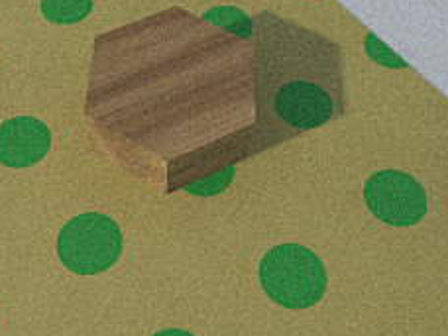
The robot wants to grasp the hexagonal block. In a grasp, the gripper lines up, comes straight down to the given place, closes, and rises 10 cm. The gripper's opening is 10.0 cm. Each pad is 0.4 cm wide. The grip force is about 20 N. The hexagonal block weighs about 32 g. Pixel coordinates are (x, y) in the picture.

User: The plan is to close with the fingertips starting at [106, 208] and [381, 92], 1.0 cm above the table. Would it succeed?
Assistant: No
